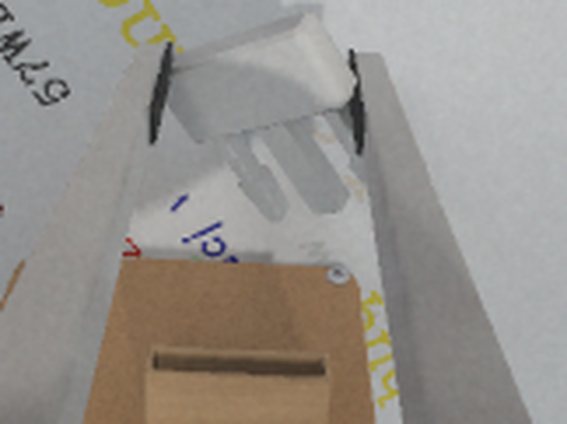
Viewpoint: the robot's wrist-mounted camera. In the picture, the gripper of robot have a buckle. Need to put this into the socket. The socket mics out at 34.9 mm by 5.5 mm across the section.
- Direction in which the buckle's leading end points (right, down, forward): [0.52, 0.80, 0.29]
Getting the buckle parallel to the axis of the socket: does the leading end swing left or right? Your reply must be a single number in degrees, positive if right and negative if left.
-34
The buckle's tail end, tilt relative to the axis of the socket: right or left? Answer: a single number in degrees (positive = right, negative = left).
-34
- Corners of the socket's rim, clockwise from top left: (154, 348), (323, 356), (325, 377), (151, 369)
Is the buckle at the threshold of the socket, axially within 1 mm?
No
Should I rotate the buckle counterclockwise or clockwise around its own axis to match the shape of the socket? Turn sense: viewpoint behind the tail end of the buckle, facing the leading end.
Counterclockwise
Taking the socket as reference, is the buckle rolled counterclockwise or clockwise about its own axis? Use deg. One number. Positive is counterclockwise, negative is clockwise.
-28
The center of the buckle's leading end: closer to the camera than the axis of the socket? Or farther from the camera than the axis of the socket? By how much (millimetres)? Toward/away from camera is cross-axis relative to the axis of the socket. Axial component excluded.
7.4 mm farther
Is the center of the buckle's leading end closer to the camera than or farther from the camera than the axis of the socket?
Farther
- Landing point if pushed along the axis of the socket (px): (321, 342)
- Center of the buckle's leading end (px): (333, 206)
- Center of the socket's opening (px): (238, 362)
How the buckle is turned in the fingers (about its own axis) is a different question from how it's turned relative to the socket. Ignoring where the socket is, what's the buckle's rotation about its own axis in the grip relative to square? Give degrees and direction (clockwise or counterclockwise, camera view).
29° clockwise
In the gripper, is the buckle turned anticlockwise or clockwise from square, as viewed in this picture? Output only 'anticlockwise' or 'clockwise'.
clockwise
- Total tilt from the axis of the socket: 34°
